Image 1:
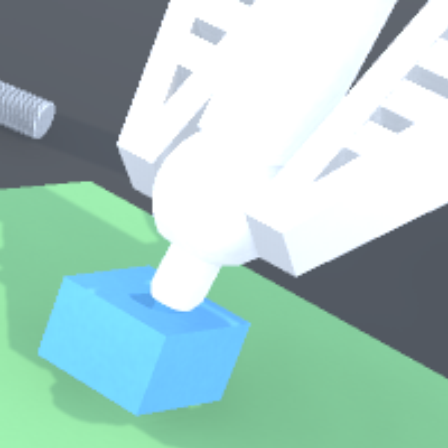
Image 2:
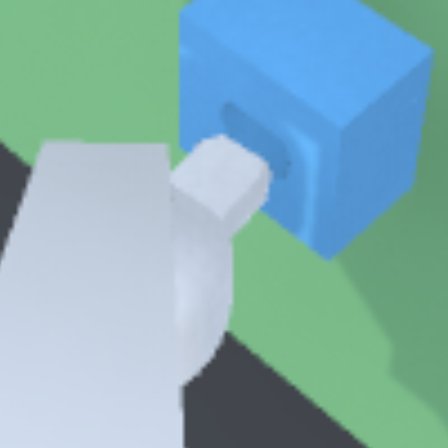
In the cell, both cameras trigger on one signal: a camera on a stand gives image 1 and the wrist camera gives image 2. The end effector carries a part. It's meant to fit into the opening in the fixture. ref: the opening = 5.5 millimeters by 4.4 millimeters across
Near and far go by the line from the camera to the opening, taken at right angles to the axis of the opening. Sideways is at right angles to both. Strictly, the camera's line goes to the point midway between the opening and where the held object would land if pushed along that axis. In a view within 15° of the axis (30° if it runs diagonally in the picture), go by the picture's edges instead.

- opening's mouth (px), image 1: x=157, y=299
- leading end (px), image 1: x=170, y=300
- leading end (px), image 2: x=244, y=158
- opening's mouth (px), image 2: x=254, y=138
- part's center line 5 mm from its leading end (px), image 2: x=191, y=215
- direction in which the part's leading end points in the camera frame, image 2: [0.62, -0.62, 0.49]
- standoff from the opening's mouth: 1 mm
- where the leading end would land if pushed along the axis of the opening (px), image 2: x=251, y=152
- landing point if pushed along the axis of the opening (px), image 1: x=168, y=306

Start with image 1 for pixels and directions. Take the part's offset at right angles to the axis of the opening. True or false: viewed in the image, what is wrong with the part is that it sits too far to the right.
True

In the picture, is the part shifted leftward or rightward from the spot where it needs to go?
It's shifted rightward.

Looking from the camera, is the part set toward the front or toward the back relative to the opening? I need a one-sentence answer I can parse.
It is set toward the front.
